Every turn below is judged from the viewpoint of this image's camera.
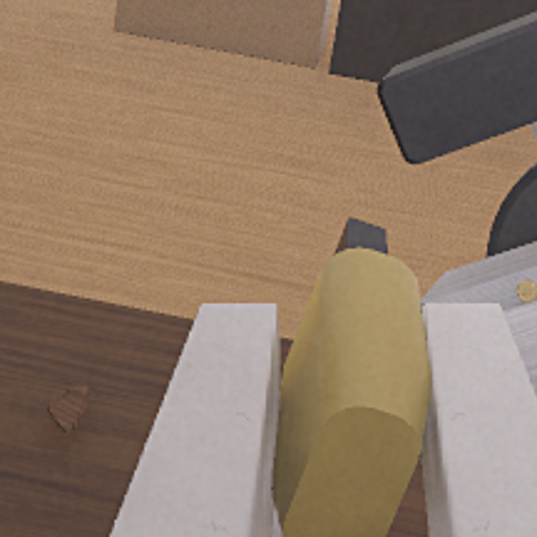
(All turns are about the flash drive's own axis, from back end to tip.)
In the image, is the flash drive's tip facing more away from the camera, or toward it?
away

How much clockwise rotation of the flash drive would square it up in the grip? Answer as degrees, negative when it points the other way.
-20
